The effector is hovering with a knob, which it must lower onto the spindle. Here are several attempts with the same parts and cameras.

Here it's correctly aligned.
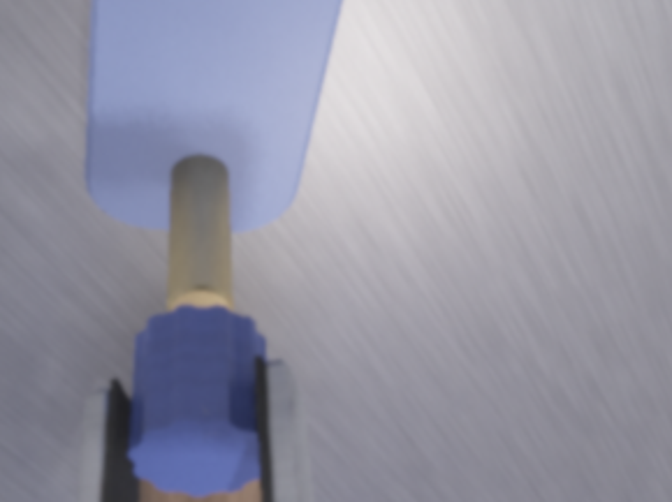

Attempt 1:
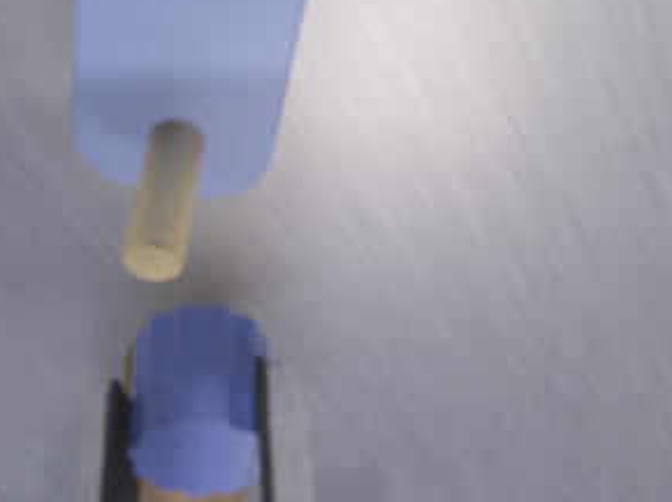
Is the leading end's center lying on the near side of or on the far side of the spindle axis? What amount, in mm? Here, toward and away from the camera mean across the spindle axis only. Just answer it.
4.8 mm to the near side
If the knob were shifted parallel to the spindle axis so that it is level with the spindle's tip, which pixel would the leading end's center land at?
[214, 253]
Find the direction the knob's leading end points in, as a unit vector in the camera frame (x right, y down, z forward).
[0.01, -0.69, 0.73]

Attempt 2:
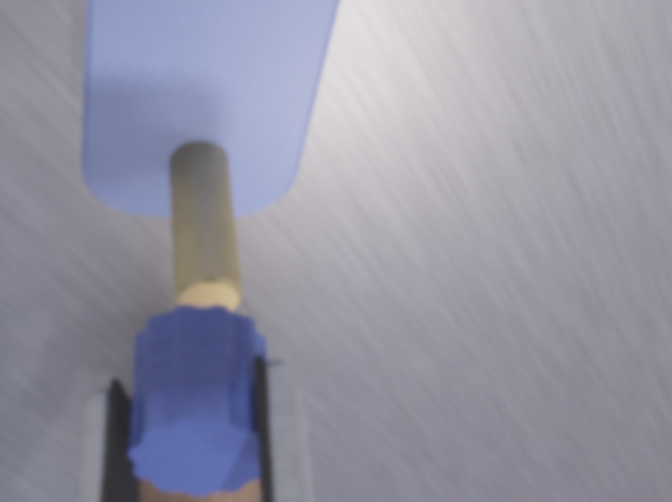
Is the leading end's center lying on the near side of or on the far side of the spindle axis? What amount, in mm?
2.1 mm to the far side
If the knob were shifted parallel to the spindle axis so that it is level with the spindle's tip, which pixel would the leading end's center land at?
[198, 311]
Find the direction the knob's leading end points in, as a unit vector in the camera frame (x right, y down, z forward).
[0.00, -0.68, 0.73]

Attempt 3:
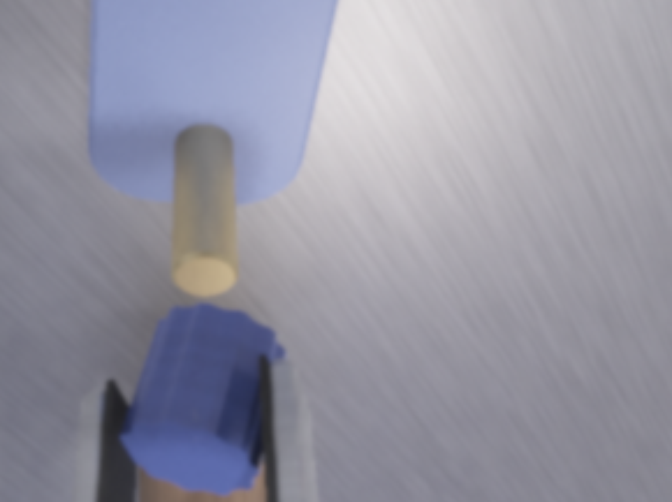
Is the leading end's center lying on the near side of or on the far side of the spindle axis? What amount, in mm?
3.3 mm to the far side
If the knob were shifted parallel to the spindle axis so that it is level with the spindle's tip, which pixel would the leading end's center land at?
[220, 293]
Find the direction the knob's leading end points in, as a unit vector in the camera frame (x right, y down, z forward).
[0.25, -0.72, 0.65]

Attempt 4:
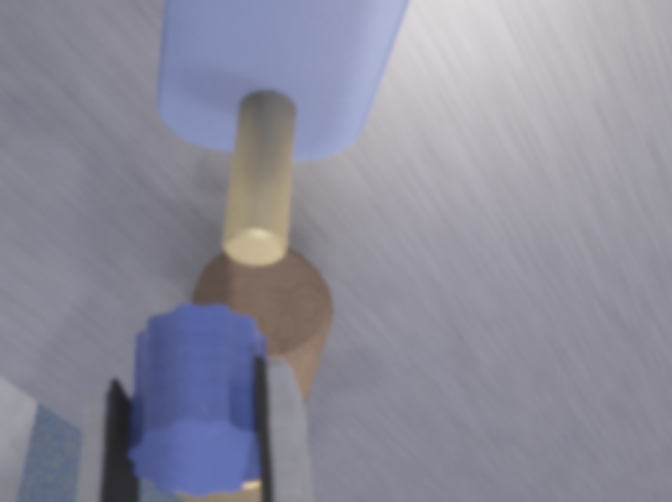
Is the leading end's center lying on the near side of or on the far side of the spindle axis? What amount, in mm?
1.7 mm to the near side
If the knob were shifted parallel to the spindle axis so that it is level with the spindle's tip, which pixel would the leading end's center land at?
[213, 239]
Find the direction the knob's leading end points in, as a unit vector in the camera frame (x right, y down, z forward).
[0.00, -0.68, 0.73]

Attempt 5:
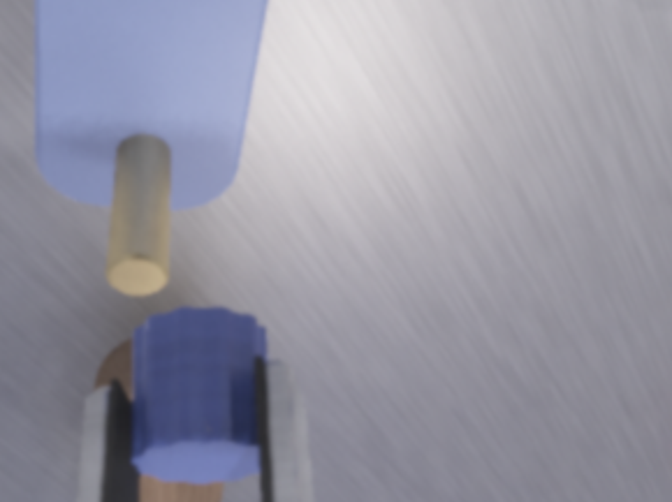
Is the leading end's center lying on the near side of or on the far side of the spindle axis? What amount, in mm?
5.7 mm to the near side
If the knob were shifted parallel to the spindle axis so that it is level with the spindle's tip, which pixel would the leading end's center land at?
[199, 252]
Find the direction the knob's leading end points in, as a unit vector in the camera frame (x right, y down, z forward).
[-0.02, -0.83, 0.55]

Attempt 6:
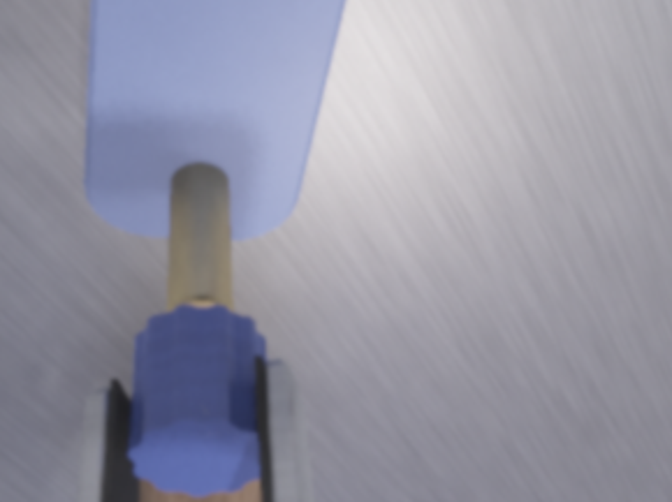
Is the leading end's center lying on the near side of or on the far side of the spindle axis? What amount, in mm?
0.1 mm to the near side
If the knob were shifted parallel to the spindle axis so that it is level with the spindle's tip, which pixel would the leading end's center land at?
[200, 319]
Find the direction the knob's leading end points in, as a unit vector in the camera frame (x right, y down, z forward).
[0.00, -0.68, 0.73]

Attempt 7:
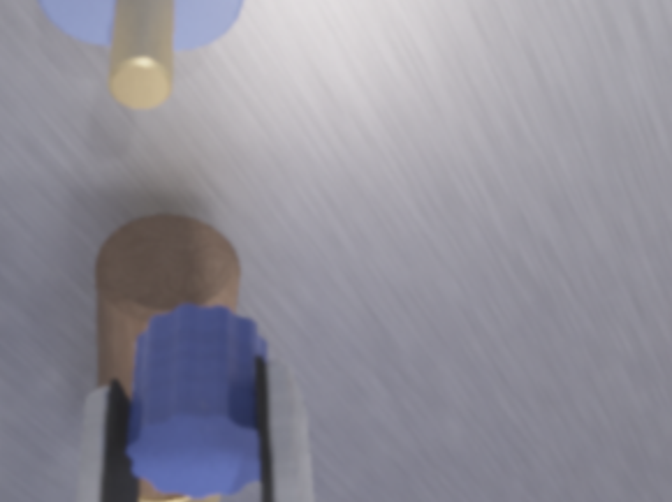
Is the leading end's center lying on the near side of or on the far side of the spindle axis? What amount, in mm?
19.3 mm to the far side
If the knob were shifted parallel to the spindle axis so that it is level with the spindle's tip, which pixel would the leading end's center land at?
[200, 189]
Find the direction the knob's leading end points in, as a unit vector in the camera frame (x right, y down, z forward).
[0.02, -0.64, 0.77]
